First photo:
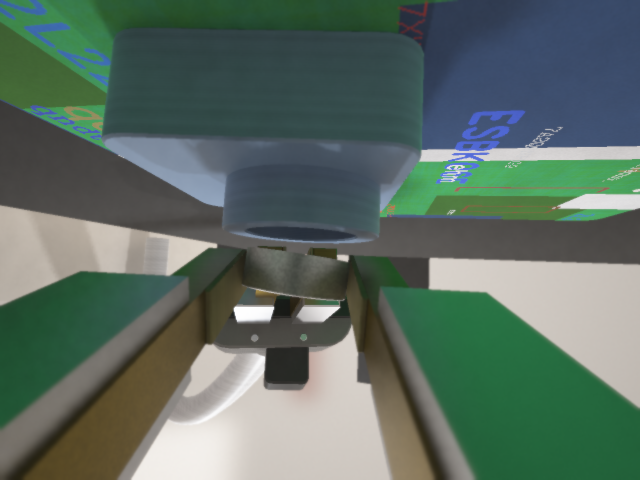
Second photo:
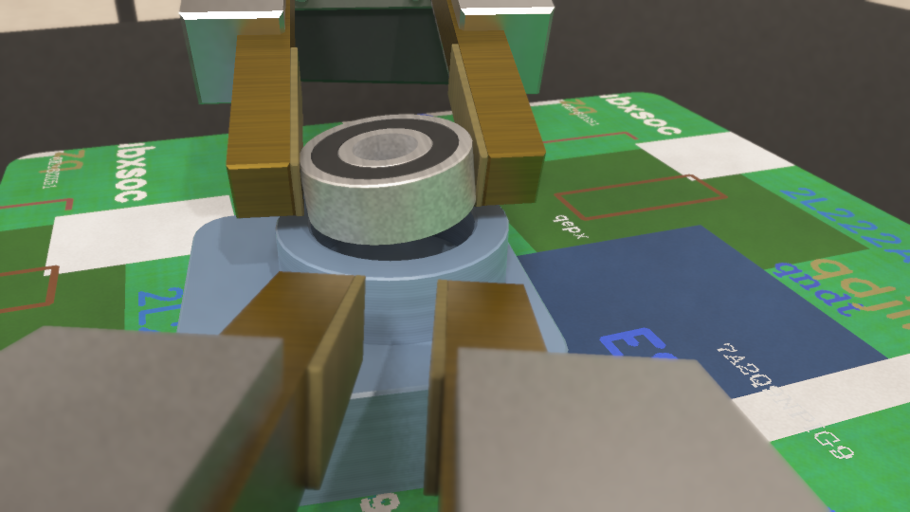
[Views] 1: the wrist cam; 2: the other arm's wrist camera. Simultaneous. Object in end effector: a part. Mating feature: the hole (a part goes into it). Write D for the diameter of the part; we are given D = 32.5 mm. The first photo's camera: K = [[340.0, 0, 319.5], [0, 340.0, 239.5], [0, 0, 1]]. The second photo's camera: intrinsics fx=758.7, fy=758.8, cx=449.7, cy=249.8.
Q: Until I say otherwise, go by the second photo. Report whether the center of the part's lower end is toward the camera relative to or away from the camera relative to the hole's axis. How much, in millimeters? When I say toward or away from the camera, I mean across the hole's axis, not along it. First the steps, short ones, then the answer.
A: The second photo: leading end at (392, 201), hole at (393, 218)
The first photo: leading end at (299, 255), hole at (301, 235)
Let g be the gap along the axis, d the offset away from the second photo's camera, and s the offset to the right in the second photo
s ≈ -0.1 mm
In the second photo it looks 3.3 mm out along the axis: 0.89 g + 0.45 d = 3.3
In the first photo it looks 6.3 mm out along the axis: 0.99 g - 0.12 d = 6.3
Solving: g = 5.9 mm, d = -4.2 mm
Final answer: toward, 4.2 mm

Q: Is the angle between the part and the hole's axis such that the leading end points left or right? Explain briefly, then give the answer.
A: Leading end at (392, 201)
10 mm back along its center line: (386, 154)
If it were straight, that would be at (391, 153)
The difference has a component of 5.1 px left
At about 5.36 px/mm, that's 5.1 / 5.36 = 1.0 mm
Its tail end leans asin(1.0 / 10) = 6° that way, so its leading end points right
Final answer: right

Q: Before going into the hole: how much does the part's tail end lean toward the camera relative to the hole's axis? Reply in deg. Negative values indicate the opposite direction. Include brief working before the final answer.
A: Leading end at (392, 201)
10 mm back along its center line: (386, 154)
If it were straight, that would be at (391, 153)
The difference has a component of 0.6 px toward the camera
At about 2.01 px/mm, that's 0.6 / 2.01 = 0.3 mm
Its tail end leans asin(0.3 / 10) = 2° that way, so its leading end points away from the camera
Final answer: 2
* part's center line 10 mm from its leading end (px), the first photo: (294, 286)
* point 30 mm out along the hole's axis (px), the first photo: (295, 335)
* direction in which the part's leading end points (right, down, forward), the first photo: [0.15, -0.99, 0.08]
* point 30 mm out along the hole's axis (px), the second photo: (390, 72)
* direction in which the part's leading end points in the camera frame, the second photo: [0.08, 0.85, 0.52]
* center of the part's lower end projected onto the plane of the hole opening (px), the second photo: (392, 228)
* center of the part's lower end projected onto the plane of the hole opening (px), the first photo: (300, 236)

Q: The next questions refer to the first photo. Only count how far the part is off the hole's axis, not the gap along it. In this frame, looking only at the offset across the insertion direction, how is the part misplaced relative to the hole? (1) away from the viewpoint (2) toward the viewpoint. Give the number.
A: 1
